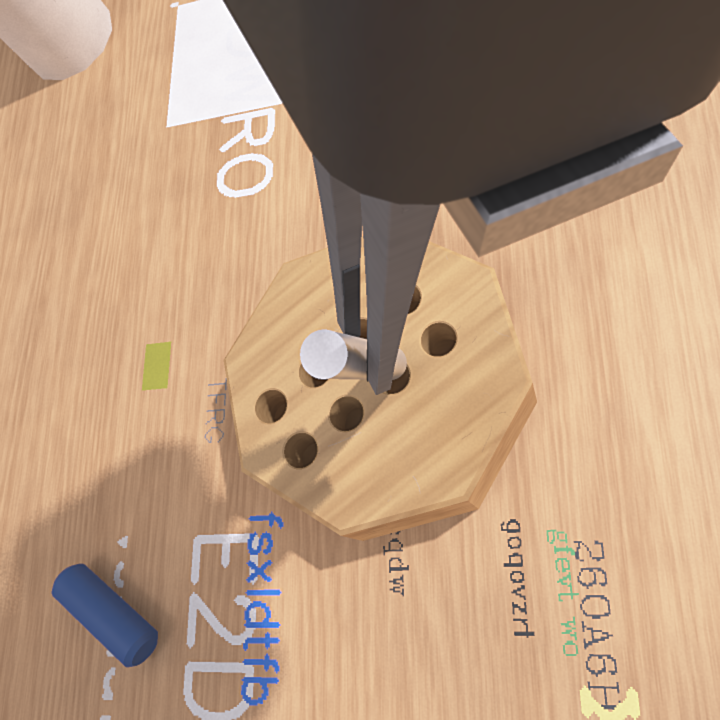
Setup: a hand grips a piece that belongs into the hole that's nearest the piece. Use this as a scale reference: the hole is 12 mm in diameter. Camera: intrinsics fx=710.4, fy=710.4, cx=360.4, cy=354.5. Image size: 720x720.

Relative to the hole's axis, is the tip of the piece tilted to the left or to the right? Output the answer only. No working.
left

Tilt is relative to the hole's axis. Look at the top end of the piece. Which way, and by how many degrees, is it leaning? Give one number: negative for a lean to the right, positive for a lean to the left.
-1.7°

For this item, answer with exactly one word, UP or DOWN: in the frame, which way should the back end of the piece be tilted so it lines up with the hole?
UP

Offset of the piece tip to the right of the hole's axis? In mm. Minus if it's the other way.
1.4

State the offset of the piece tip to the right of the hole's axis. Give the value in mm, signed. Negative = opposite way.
1.4

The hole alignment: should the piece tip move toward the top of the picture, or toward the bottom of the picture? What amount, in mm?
down, 2.0 mm

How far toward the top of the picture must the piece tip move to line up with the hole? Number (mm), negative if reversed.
-2.0
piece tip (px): (389, 362)
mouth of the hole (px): (391, 376)
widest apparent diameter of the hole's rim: 36 px
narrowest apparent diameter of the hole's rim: 33 px
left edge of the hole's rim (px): (374, 377)
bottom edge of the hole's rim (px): (392, 393)
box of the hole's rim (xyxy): [374, 359, 409, 393]
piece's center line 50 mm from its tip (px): (349, 357)
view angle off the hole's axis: 21.6 degrees
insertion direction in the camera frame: [0.28, 0.30, 0.91]
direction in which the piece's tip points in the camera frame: [0.24, 0.04, 0.97]
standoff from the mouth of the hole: 8.1 mm
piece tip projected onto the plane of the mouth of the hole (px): (395, 370)
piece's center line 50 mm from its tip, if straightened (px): (342, 306)
